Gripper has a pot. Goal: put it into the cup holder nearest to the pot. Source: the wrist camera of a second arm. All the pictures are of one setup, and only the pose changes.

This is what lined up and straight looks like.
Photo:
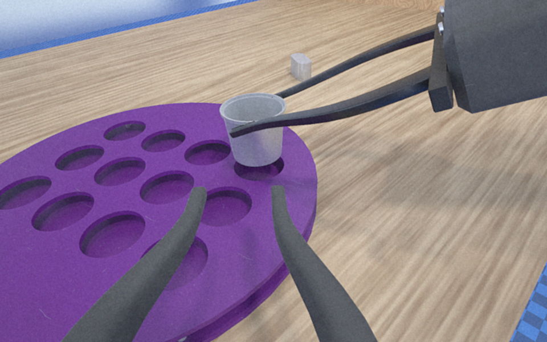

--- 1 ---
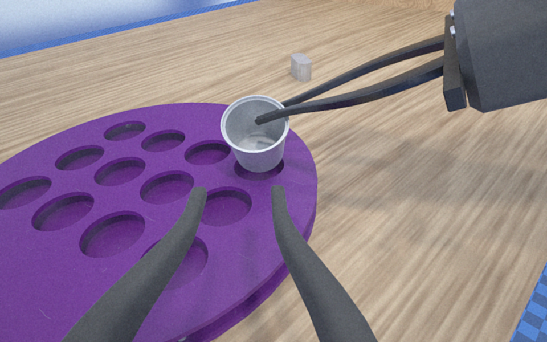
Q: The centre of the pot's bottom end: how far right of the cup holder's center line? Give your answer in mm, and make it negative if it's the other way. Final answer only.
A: 1.5
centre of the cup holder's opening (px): (258, 165)
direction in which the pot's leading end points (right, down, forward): [0.05, 0.43, 0.90]
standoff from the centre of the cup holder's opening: 10.3 mm

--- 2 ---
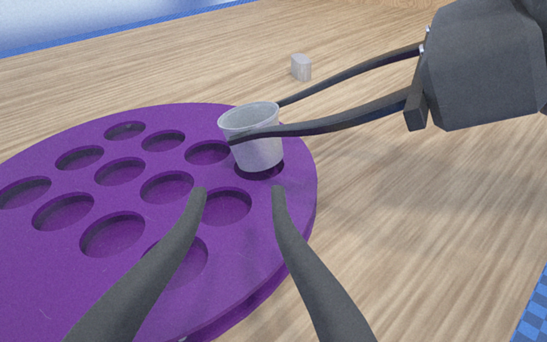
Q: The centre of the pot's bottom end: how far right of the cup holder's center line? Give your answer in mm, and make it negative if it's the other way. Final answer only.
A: 1.7
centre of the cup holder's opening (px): (258, 165)
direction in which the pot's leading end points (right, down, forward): [0.23, 0.81, 0.54]
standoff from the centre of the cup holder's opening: 3.6 mm

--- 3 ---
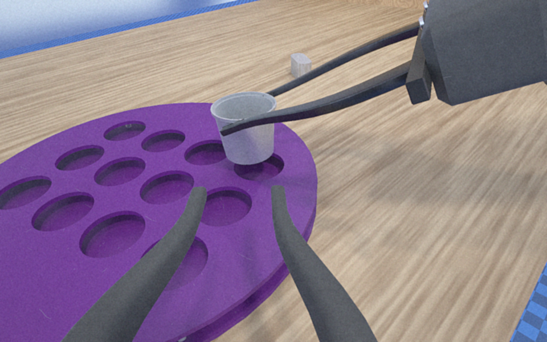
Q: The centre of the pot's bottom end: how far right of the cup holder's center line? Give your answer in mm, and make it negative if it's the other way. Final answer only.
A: -5.5
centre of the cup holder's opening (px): (258, 165)
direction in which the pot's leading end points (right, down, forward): [0.08, 0.79, 0.60]
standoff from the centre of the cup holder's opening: 11.6 mm

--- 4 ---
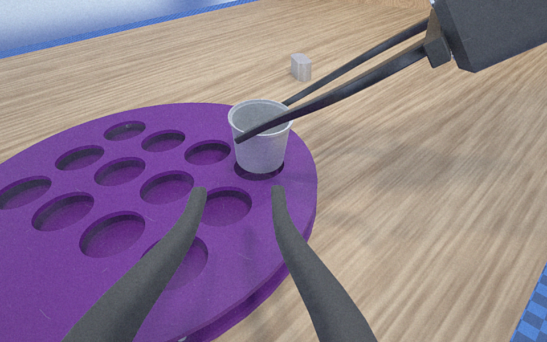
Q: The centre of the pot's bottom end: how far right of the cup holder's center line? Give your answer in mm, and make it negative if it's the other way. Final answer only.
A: 1.3
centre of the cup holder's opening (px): (258, 165)
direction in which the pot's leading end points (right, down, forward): [-0.04, 0.72, 0.69]
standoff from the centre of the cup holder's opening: 5.1 mm

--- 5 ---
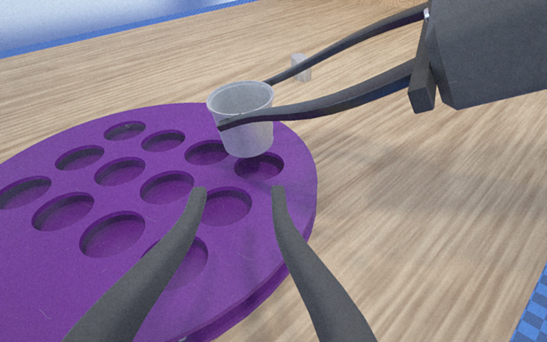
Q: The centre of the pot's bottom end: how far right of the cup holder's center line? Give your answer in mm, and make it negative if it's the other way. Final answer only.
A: -5.5
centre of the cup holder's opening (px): (258, 165)
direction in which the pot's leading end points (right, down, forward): [0.11, 0.73, 0.68]
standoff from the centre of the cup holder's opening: 19.6 mm

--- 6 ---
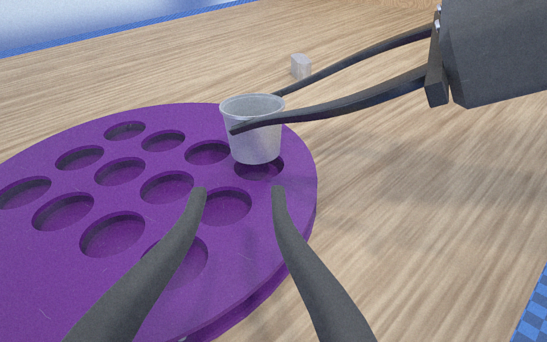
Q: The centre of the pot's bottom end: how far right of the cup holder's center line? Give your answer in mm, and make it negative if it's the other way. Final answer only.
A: -1.2
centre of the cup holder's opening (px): (258, 165)
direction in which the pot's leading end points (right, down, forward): [0.04, 0.83, 0.55]
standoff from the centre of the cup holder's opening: 11.8 mm

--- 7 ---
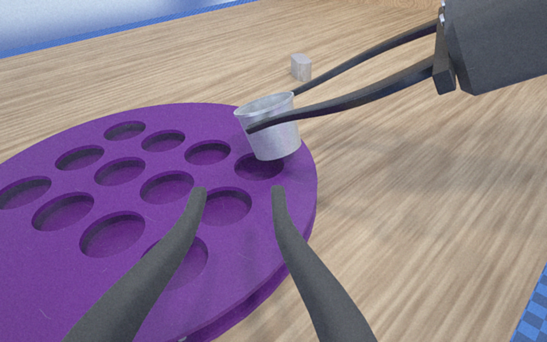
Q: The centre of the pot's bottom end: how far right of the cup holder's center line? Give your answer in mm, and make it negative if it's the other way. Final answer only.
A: 15.2
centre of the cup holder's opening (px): (258, 165)
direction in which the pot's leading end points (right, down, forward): [0.30, 0.86, 0.40]
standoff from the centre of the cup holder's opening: 9.3 mm
